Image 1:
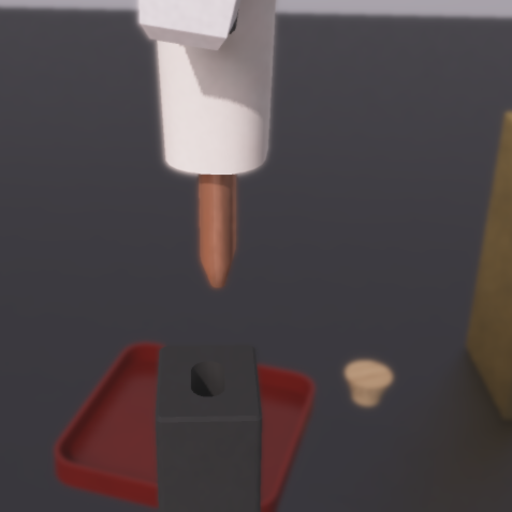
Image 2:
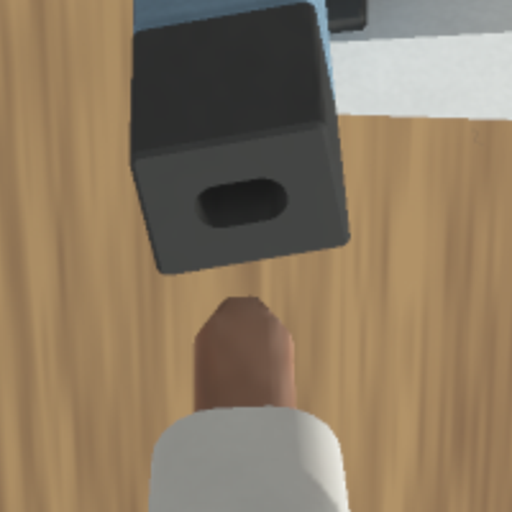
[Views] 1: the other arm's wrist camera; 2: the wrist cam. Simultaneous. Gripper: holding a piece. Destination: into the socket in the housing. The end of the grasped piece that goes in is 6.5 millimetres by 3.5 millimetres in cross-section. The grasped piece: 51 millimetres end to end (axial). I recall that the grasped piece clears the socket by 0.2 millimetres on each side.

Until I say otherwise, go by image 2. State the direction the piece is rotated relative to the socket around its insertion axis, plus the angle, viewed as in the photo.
clockwise, 9°

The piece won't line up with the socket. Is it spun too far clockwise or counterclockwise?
It's spun 9° too far clockwise.

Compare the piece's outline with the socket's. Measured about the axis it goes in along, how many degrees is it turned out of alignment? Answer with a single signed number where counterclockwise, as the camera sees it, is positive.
-9 degrees

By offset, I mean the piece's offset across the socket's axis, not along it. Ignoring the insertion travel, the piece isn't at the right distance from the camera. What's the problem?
It's too close to the camera.

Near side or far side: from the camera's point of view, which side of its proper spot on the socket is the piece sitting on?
Near side

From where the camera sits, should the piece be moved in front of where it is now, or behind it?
behind
